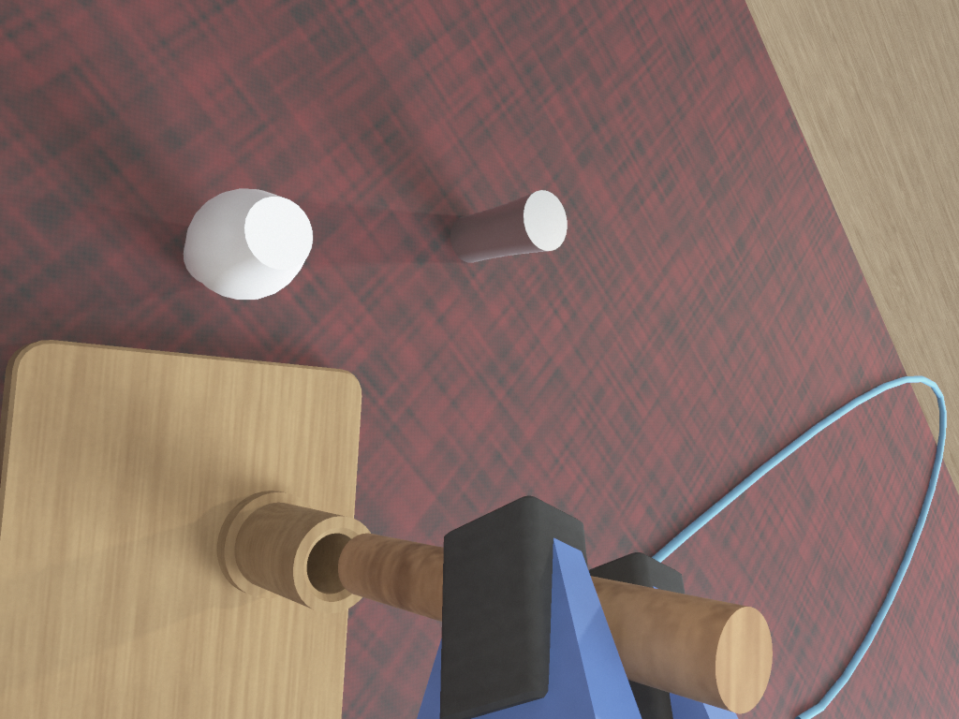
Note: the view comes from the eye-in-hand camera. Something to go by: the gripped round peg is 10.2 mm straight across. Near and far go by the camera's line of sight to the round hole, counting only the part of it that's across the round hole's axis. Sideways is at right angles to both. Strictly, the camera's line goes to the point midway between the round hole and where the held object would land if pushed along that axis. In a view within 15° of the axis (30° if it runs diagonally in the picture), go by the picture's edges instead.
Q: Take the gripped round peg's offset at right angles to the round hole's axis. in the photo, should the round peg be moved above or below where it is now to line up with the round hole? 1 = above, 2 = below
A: 2
